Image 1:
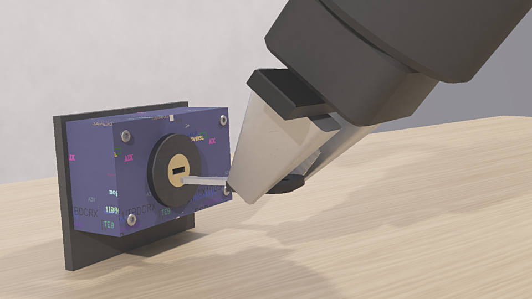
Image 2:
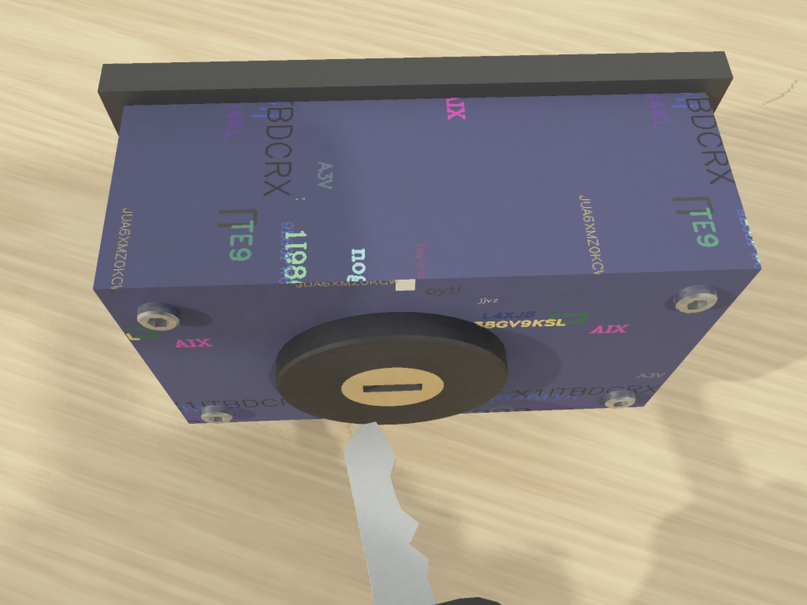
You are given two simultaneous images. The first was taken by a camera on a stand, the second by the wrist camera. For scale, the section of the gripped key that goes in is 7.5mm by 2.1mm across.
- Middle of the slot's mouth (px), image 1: [178, 170]
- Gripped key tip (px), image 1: [181, 179]
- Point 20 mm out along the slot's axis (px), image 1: [217, 173]
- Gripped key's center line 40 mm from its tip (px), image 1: [273, 183]
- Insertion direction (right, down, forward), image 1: [-0.83, -0.04, 0.56]
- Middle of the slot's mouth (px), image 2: [392, 387]
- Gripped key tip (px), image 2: [367, 426]
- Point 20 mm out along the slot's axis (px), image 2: [399, 545]
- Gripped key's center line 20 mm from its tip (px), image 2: [402, 582]
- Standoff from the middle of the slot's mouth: 4.2 mm
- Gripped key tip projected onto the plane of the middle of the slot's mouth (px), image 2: [366, 396]
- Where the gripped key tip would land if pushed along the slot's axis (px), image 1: [173, 178]

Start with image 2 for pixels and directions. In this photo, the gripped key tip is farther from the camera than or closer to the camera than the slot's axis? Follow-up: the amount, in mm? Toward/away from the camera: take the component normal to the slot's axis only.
Farther, 2.7 mm

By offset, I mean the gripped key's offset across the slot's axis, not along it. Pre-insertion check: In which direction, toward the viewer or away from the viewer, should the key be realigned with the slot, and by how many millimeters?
Toward the viewer, 2.7 mm

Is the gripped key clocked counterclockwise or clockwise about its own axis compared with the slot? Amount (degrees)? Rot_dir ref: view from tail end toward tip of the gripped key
Clockwise, 1°

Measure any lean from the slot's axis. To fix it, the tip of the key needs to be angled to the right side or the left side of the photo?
It needs to be angled to the right side.

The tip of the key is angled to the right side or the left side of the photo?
It is angled to the left side.

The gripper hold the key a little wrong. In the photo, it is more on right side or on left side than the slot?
Left side

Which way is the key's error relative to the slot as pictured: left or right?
Left
